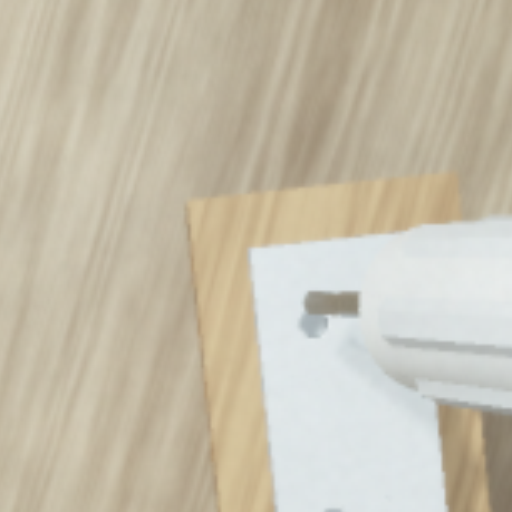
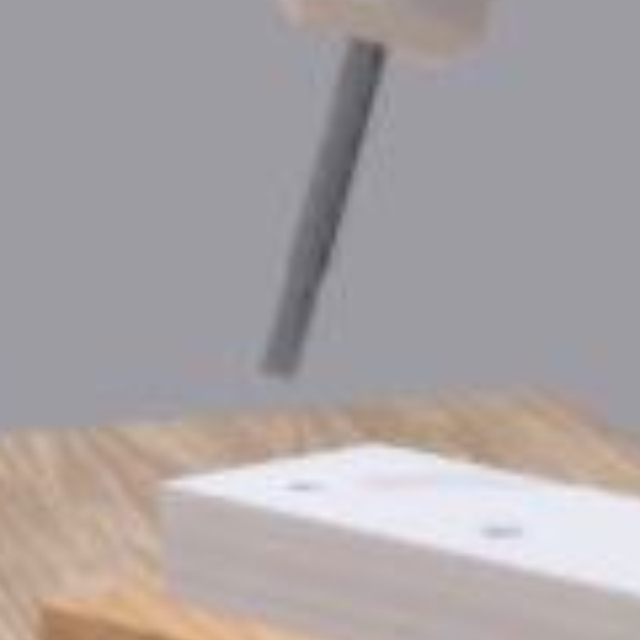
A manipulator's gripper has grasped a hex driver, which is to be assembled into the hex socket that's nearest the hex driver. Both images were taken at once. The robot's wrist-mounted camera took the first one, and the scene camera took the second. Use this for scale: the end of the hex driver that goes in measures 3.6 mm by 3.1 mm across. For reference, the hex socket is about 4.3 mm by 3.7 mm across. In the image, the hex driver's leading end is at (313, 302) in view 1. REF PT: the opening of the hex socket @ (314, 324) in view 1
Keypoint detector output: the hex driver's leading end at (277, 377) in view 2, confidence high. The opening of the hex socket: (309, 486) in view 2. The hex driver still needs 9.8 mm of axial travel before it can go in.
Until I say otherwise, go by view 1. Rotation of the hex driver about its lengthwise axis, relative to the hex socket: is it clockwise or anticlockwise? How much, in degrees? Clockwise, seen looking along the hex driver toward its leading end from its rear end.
Can't tell exactly from this view: probably between 25° clockwise and 7° anticlockwise. I'd look again from closer, or from another side.
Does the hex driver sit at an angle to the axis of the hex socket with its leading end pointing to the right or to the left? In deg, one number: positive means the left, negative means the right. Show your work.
Leading end at (313, 302)
50 mm back along its center line: (500, 311)
If it were straight, that would be at (350, 321)
The difference has a component of 153.7 px to the right
At about 9.03 px/mm, that's 153.7 / 9.03 = 17.0 mm
Its rear end leans asin(17.0 / 50) = 20° that way, so its leading end points to the left
Final answer: 20
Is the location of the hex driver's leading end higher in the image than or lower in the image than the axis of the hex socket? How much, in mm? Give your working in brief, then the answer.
Leading end at (313, 302), hex socket at (314, 324)
Gap along the axis ≈ 9.8 mm
Pushed straight in, it lands at (307, 299)
Its miss has a component of 24.8 px toward the top of the picture
Scale that way ≈ 6.85 px/mm
Offset = 24.8 / 6.85 = 3.6 mm
Final answer: Higher, 3.6 mm
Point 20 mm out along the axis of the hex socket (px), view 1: (327, 332)
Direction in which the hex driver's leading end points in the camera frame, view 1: [-0.34, -0.04, 0.94]
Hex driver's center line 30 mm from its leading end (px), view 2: (363, 64)
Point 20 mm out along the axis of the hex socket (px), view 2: (303, 271)
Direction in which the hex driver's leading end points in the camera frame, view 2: [-0.24, 0.96, -0.16]
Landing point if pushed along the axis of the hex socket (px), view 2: (280, 482)
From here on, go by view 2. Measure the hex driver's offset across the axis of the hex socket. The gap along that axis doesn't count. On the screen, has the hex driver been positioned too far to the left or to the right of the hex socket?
It has been positioned too far to the left.
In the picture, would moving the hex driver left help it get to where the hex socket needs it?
No
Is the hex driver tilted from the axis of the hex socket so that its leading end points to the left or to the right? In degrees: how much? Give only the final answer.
Left, 17°
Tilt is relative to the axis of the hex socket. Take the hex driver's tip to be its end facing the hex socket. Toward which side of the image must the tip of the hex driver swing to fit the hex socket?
Right
